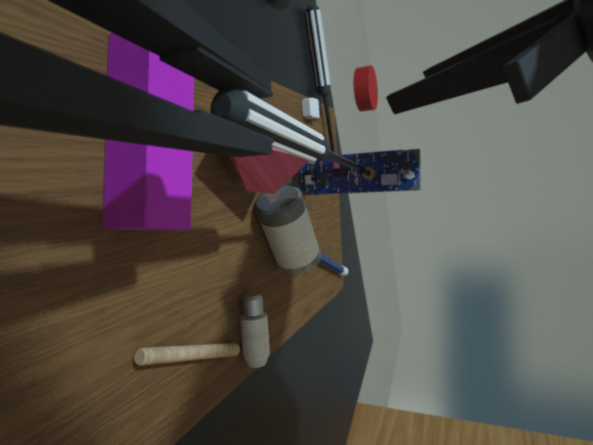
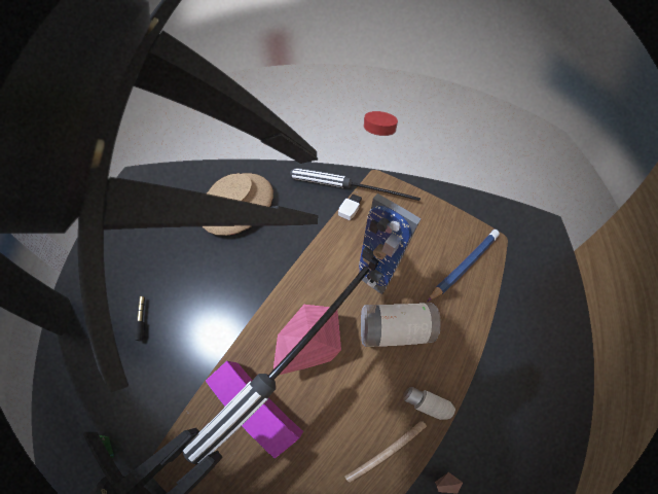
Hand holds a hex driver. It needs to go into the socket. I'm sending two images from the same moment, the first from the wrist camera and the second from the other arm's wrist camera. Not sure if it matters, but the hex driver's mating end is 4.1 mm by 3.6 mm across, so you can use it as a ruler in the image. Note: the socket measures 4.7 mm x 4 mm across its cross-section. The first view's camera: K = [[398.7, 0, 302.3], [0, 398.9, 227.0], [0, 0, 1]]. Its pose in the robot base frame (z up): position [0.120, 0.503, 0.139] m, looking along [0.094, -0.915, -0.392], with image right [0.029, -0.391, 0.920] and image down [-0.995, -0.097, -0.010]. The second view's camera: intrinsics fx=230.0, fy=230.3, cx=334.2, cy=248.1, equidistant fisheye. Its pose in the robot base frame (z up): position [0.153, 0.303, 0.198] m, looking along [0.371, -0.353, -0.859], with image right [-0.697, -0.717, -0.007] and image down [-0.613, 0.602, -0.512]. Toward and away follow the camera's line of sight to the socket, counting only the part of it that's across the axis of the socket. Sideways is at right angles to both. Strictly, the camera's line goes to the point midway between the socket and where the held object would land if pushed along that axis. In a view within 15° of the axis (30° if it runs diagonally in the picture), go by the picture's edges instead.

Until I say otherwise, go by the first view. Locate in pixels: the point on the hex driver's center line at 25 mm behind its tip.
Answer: (353, 165)
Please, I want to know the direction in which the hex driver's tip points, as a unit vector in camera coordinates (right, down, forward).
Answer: [0.39, -0.02, 0.92]
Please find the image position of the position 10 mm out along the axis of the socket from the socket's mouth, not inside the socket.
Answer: (364, 171)
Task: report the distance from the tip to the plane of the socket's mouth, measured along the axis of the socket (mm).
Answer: 12
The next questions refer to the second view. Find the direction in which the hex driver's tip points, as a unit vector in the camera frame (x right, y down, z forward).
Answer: [0.63, -0.67, 0.39]
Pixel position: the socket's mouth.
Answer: (378, 255)
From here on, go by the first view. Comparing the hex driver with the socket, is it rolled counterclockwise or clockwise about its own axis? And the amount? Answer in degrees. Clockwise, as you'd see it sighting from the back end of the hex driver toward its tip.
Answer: Hard to tell from this view: somewhere between 24° clockwise and 17° counterclockwise. A closer look or another angle would help.
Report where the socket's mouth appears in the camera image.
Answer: (367, 172)
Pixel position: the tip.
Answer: (363, 170)
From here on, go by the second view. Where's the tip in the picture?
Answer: (367, 268)
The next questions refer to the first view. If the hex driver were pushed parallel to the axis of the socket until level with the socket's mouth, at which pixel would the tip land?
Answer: (367, 172)
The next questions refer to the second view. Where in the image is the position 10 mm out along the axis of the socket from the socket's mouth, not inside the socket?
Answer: (369, 266)
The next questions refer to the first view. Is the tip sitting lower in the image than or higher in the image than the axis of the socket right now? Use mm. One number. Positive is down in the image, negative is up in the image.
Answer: 0
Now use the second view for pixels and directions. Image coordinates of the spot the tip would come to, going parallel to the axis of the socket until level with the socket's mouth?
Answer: (377, 254)
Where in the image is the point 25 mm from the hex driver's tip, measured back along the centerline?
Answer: (341, 299)
